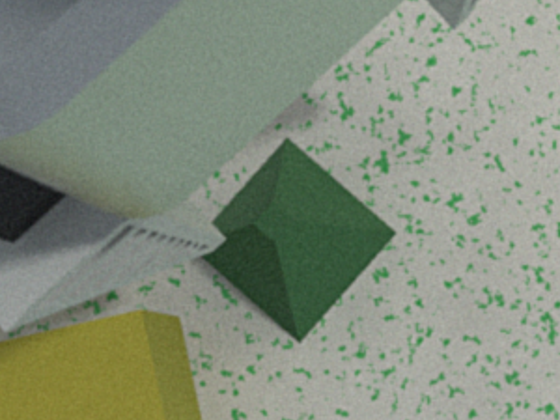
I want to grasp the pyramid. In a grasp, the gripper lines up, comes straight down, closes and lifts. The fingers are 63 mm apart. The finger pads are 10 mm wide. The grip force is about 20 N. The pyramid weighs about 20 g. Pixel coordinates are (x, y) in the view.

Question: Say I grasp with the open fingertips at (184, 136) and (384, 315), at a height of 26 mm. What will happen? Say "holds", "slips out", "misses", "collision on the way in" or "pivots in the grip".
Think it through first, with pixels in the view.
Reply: Way in: clear.
The fingers overlap it by 13 mm from their tips.
Width at the pads: 16 mm
Once gripped, the pads press on it about 20° from head-on.
Weight: about 20 g
Center of mass: (288, 235), 1 mm horizontally from the middle of where it's gripped
The pads can hold that.
Answer: holds
